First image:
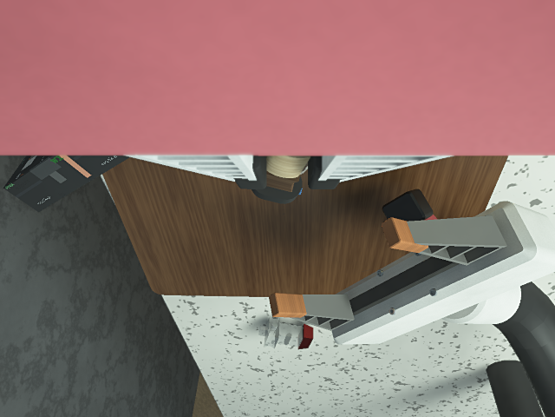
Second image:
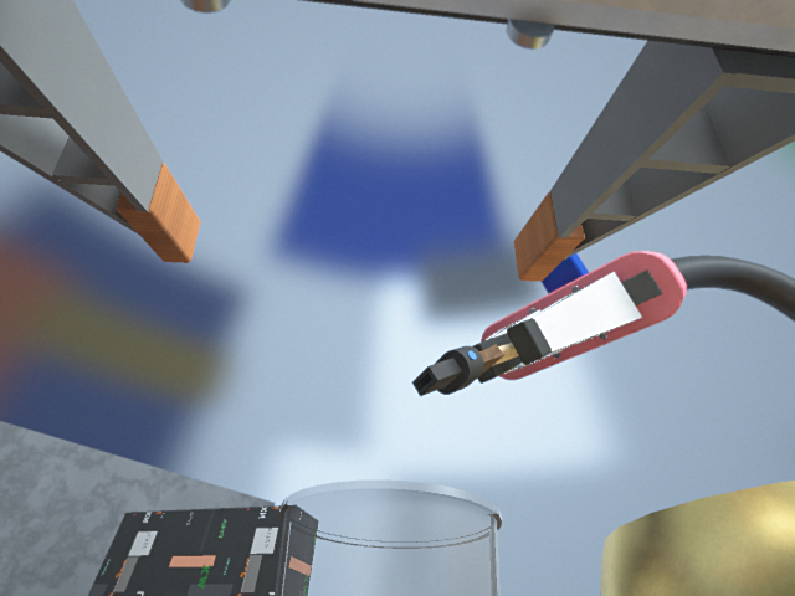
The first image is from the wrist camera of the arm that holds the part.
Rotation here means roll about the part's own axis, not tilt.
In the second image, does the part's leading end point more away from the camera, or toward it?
toward
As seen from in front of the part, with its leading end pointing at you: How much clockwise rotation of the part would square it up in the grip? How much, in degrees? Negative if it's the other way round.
12
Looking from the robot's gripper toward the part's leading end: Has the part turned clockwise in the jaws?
yes
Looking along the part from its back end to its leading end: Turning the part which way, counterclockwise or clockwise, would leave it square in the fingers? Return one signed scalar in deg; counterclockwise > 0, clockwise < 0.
12
